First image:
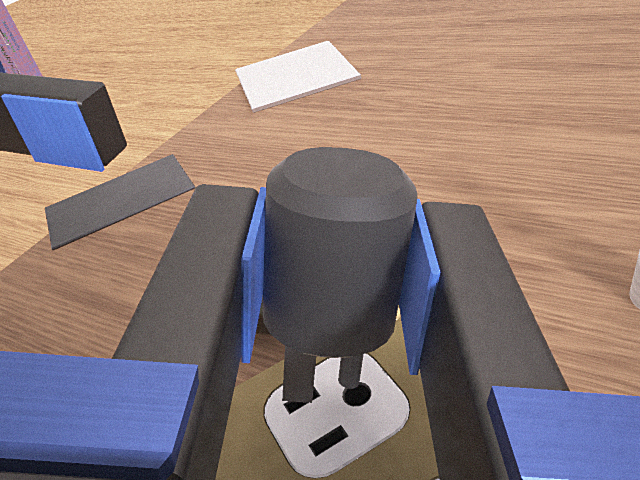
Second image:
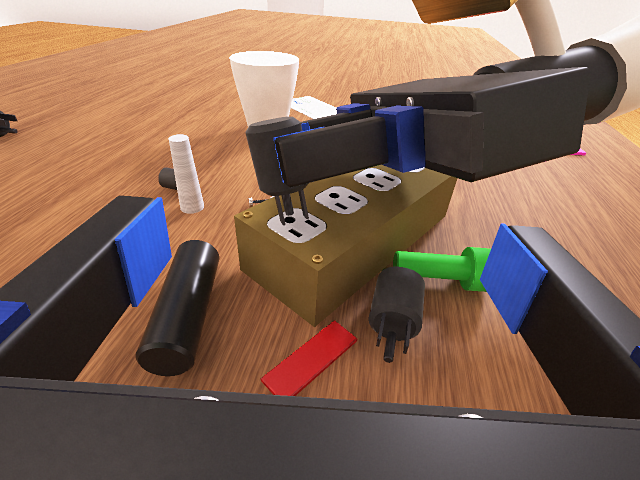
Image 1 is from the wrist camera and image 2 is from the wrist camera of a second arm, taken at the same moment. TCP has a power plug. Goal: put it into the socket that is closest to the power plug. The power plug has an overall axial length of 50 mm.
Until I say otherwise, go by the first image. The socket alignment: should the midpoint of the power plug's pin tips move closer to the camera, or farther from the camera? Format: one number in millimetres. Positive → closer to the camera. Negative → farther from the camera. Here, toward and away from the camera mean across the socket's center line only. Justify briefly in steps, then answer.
The first image: leading end at [322, 380], socket at [334, 407]
The second image: leading end at [292, 217], socket at [297, 224]
Let g be the gap along the axis, d the offset away from the first image's camera, and s the offset to the right in the first image
s ≈ -0.7 mm
In the first image it looks 6.3 mm out along the axis: 0.6 g + 0.8 d = 6.3
In the second image it looks 3.5 mm out along the axis: 0.81 g - 0.3 d + 0.5 s = 3.5
Solving: g = 6.0 mm, d = 3.4 mm
So: +3.4
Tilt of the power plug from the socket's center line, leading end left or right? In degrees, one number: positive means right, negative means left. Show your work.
Leading end at [322, 380]
50 mm back along its center line: [343, 172]
If it were straight, that would be at [260, 195]
The difference has a component of 87.4 px right
At about 5.81 px/mm, that's 87.4 / 5.81 = 15.0 mm
Its upper end leans asin(15.0 / 50) = 17° that way, so its leading end points left
So: -17
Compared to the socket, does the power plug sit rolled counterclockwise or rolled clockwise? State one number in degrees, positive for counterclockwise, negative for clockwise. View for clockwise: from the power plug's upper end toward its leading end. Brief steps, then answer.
Across its leading end, its midline runs from [285, 377] to [359, 383]
Matched to the socket, that would run from [288, 391] to [353, 369]
So it's rolled about 29° clockwise
So: -29
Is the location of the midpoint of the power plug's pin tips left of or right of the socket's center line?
Left
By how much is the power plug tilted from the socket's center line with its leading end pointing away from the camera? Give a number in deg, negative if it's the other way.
-3
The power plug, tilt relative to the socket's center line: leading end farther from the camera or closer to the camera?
Closer
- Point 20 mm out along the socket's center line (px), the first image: [315, 348]
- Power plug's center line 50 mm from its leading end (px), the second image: [271, 122]
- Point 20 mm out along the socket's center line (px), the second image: [297, 192]
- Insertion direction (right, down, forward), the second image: [-0.05, 0.79, 0.61]
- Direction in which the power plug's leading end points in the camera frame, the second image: [0.17, 0.89, 0.42]
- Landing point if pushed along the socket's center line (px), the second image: [292, 226]
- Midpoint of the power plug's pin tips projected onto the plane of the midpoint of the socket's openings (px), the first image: [327, 396]
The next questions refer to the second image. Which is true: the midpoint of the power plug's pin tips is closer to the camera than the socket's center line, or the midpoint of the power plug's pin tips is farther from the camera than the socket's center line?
Closer
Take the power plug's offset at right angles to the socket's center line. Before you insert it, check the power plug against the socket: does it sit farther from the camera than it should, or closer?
Closer
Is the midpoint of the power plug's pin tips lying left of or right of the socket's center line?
Left
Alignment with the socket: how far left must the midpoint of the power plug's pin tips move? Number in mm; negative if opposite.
-2.5
